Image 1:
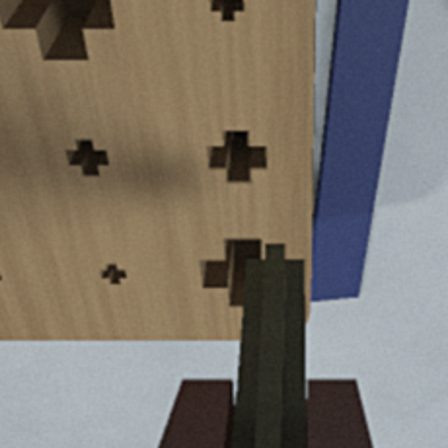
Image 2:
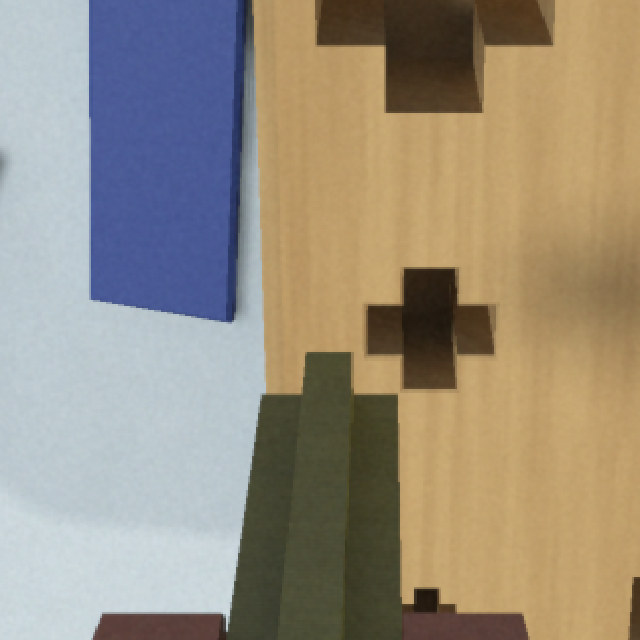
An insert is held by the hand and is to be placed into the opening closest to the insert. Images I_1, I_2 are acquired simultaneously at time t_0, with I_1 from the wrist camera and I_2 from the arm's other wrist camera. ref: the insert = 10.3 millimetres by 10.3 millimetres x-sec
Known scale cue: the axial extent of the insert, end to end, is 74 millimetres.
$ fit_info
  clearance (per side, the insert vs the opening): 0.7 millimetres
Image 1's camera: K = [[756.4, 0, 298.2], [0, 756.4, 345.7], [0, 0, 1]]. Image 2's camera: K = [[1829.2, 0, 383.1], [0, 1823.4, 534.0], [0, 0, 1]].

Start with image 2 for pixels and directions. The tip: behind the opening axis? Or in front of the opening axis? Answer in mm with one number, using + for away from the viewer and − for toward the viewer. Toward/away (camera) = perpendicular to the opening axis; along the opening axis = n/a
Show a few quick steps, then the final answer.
Image 2: tip at [330, 415], opening at [430, 331]
Image 1: tip at [275, 266], opening at [237, 158]
Let g be the gap along the axis, d the offset away from image 2's camera, and s the offset to the right in image 2
s ≈ -8.3 mm
In image 2 it looks 5.8 mm out along the axis: 0.37 g + 0.93 d + 0.06 s = 5.8
In image 1 it looks 17.7 mm out along the axis: 0.52 g - 0.85 d + 0.13 s = 17.7
Solving: g = 28.6 mm, d = -4.6 mm
So: -4.6
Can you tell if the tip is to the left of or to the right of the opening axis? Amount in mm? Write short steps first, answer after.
Tip at [330, 415], opening at [430, 331]
Gap along the axis ≈ 28.6 mm
Pushed straight in, it lands at [338, 282]
Its miss has a component of 92.3 px to the left
Scale that way ≈ 11.14 px/mm
Offset = 92.3 / 11.14 = 8.3 mm
So: Left, 8.3 mm
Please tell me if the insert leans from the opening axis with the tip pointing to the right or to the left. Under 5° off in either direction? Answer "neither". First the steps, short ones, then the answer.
Tip at [330, 415]
30 mm back along its center line: [317, 619]
If it were straight, that would be at [317, 619]
The difference has a component of 0.0 px to the left
At about 16.41 px/mm, that's 0.0 / 16.41 = 0.0 mm
Its tail end leans asin(0.0 / 30) = 0° that way
So: neither
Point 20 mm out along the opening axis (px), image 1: [230, 216]
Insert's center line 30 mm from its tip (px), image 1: [271, 393]
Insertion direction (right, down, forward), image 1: [0.00, -0.70, 0.71]
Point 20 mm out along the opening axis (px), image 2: [436, 423]
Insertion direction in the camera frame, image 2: [0.00, -0.47, 0.88]
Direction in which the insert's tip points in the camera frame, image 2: [0.00, -0.47, 0.88]
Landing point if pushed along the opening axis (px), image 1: [278, 178]
